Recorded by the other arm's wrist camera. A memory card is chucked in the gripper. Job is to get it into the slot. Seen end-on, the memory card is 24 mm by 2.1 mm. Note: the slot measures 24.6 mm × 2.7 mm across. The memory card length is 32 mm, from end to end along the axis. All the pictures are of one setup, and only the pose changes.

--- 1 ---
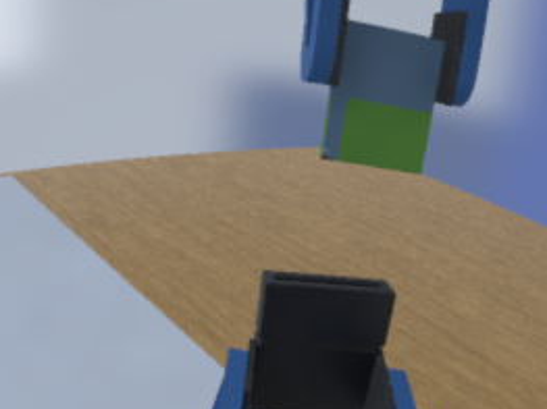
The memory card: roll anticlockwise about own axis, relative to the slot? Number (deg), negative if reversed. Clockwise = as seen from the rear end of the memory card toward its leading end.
0
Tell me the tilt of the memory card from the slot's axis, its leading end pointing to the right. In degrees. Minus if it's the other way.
-1
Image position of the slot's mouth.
[329, 280]
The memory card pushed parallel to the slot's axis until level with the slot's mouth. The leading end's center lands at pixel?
[352, 275]
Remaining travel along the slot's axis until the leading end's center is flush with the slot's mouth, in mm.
26.8 mm

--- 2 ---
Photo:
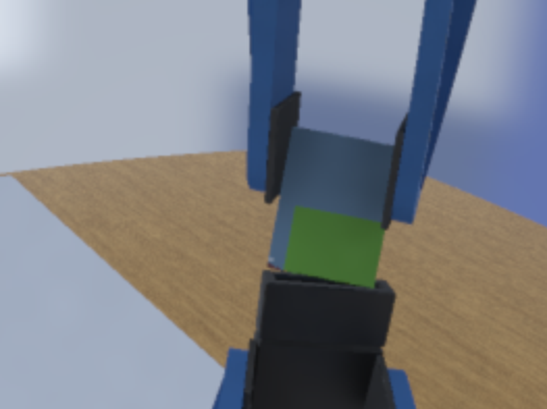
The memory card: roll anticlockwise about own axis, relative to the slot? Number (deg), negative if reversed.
-13
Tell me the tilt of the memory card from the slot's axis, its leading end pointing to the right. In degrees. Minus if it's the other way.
-2
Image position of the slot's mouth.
[329, 280]
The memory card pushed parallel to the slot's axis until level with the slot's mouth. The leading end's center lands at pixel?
[318, 287]
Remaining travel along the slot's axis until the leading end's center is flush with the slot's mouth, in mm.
2.4 mm

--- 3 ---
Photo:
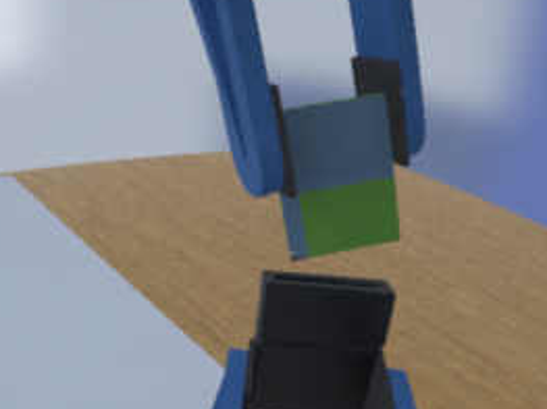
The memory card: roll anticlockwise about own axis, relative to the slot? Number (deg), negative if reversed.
1
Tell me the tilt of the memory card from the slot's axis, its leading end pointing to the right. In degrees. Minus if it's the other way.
15
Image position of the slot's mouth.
[329, 280]
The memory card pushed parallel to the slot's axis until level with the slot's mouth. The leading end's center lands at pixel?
[338, 293]
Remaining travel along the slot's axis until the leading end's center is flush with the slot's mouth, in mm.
10.4 mm

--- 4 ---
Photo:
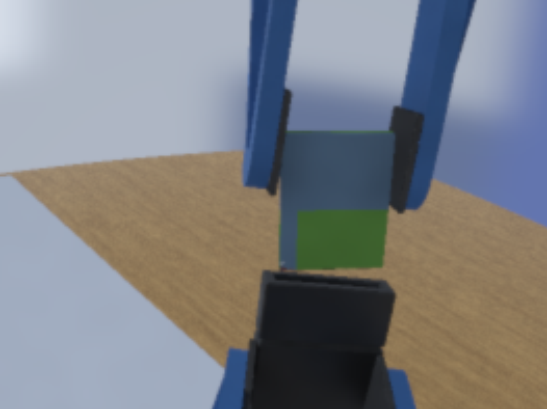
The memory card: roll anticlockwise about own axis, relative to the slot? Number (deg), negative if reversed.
0
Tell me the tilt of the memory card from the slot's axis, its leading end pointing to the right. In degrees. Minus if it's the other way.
5
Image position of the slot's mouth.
[329, 280]
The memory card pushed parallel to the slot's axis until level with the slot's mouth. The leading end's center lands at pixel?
[329, 280]
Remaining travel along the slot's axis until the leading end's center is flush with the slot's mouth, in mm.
3.2 mm

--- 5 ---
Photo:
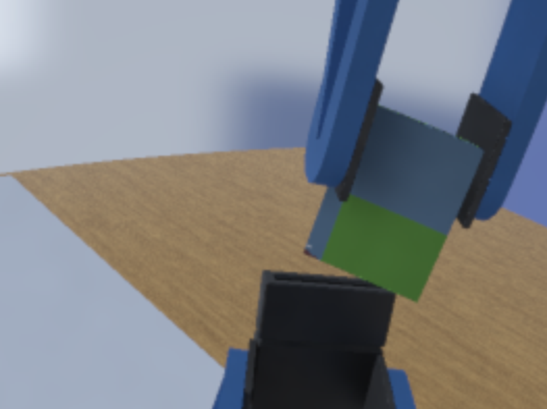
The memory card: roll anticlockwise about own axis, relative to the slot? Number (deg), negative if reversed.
-23
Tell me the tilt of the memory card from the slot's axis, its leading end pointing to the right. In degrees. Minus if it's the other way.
-11
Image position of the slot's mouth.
[329, 280]
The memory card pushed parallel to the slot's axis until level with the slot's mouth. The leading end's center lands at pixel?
[352, 321]
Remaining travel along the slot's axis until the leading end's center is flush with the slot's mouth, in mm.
9.5 mm

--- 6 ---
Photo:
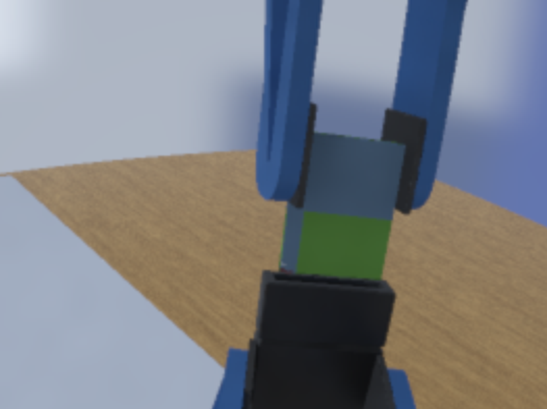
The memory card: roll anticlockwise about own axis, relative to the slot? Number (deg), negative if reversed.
0
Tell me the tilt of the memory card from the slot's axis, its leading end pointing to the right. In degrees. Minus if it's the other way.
0
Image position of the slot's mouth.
[329, 280]
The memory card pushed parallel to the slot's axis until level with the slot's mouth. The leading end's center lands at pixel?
[329, 281]
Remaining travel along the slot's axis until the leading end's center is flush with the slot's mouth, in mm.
1.6 mm

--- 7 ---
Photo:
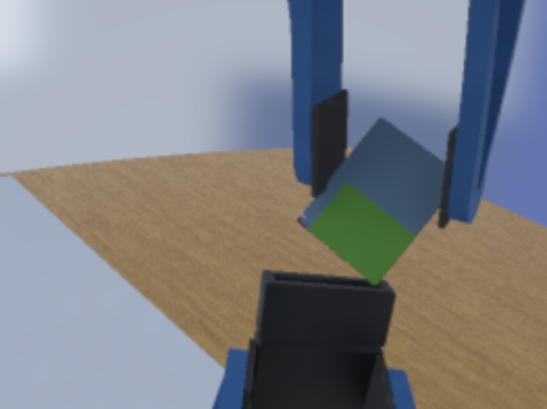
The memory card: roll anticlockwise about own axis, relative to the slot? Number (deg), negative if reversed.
-35
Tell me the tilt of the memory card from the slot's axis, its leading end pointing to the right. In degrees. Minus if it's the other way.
-29
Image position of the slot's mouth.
[329, 280]
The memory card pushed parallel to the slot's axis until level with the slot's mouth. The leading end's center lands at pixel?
[331, 278]
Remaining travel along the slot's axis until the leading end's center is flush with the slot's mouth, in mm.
6.3 mm
